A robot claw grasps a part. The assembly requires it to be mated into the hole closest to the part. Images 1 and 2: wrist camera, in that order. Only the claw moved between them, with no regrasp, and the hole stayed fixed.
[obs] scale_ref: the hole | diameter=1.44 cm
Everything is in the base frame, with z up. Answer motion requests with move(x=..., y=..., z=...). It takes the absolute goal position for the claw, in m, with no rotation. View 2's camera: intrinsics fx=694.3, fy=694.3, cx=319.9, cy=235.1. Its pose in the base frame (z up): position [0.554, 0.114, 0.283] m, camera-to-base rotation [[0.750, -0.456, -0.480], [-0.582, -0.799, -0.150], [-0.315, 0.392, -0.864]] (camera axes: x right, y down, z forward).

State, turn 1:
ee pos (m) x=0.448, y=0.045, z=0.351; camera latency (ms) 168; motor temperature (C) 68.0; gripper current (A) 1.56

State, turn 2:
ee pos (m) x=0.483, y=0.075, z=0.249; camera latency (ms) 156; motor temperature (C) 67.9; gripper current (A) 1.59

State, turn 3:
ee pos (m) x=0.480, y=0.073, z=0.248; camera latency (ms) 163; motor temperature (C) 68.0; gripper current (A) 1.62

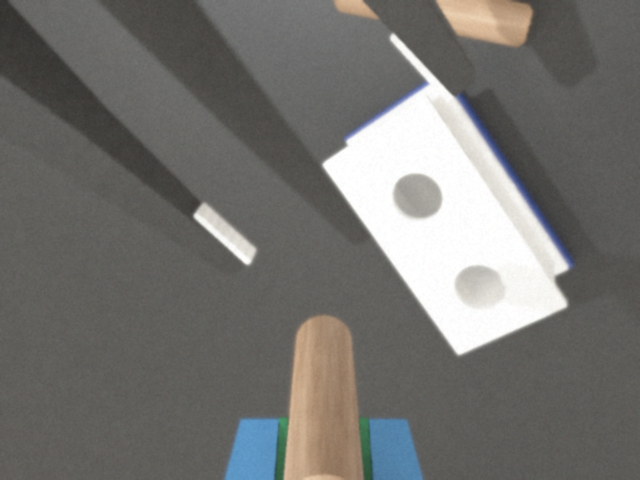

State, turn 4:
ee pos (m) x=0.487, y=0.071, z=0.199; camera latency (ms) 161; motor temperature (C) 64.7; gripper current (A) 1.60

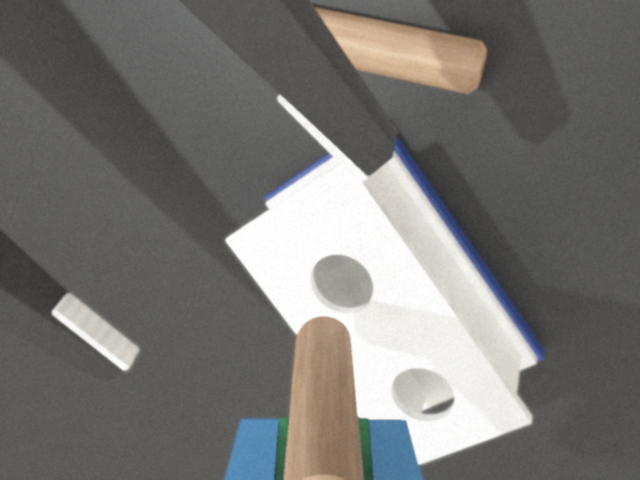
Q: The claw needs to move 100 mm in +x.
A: move(x=0.587, y=0.071, z=0.199)
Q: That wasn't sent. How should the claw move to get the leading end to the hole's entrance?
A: move(x=0.490, y=0.076, z=0.187)
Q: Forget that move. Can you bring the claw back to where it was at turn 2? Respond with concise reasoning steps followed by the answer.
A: Now at x=0.487, y=0.071, z=0.199
Move by x=-0.004, y=0.004, z=0.050
x: 0.487 - 0.004 = 0.483
y: 0.071 + 0.004 = 0.075
z: 0.199 + 0.050 = 0.249
=> move(x=0.483, y=0.075, z=0.249)
